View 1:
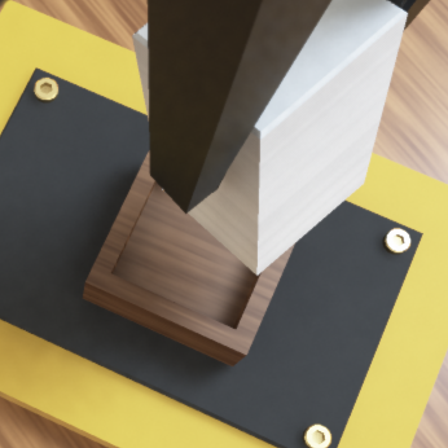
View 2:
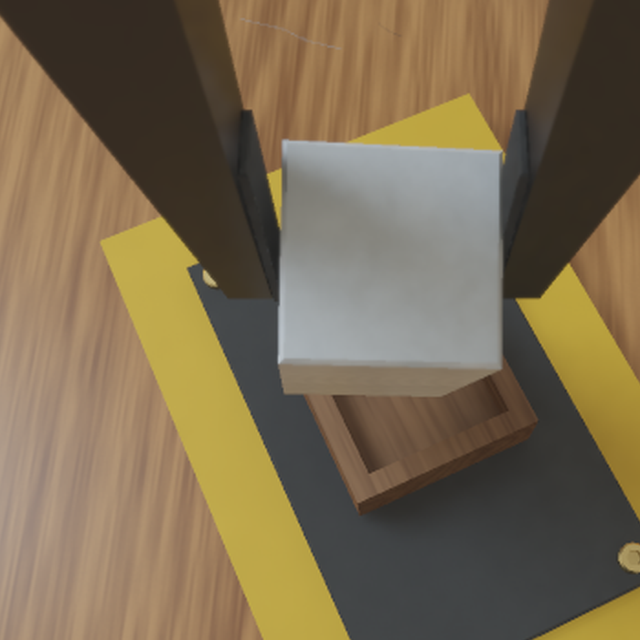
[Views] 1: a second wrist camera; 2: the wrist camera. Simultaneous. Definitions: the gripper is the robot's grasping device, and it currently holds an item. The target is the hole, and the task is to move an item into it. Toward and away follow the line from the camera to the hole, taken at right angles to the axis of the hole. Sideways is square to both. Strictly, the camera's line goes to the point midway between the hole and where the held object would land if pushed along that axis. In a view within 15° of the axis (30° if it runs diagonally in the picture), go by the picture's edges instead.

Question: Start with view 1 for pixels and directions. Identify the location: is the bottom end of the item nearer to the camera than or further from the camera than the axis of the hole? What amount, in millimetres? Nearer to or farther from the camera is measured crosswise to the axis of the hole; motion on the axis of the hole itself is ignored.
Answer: further, 6.6 mm

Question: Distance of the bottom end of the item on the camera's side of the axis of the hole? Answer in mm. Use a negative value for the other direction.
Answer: -6.6
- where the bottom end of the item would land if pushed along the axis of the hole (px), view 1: [232, 229]
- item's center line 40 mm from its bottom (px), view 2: [388, 265]
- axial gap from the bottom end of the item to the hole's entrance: 22.2 mm
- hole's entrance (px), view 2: [406, 375]
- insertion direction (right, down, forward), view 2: [0.00, 0.30, 0.96]
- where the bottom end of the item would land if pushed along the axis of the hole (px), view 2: [366, 364]

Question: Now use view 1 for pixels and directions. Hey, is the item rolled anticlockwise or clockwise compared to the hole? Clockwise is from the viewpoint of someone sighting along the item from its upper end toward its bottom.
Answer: clockwise
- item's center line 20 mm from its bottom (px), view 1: [261, 128]
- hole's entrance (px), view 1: [199, 242]
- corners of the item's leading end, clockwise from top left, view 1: [166, 190], [261, 109], [358, 185], [257, 272]

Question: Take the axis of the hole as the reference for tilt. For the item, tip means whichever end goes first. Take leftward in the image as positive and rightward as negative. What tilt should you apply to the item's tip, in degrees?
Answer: 16°

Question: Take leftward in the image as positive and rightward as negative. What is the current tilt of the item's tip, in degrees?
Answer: -16°
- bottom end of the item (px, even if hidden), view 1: [259, 188]

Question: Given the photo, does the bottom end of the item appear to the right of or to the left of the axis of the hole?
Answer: right

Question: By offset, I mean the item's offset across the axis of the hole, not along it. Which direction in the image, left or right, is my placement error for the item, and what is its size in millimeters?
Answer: Right, 4.7 mm
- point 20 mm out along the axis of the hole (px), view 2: [408, 335]
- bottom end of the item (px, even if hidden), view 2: [363, 318]
